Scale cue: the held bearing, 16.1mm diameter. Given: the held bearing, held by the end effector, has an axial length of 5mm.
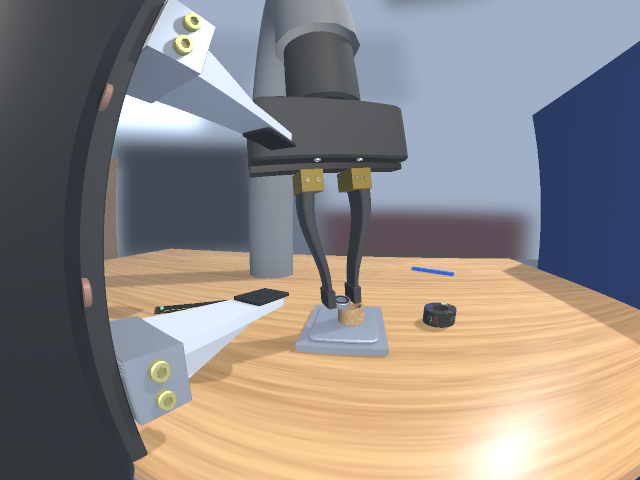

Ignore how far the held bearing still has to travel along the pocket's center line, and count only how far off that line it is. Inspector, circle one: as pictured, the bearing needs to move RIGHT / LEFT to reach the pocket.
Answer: Right
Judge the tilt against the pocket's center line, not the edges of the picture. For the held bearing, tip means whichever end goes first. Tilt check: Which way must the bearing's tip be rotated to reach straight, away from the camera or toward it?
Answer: The tip must be rotated 12° toward the camera.
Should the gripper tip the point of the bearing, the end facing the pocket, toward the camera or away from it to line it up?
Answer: Toward the camera
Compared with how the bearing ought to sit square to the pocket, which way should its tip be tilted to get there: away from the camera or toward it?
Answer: Toward it
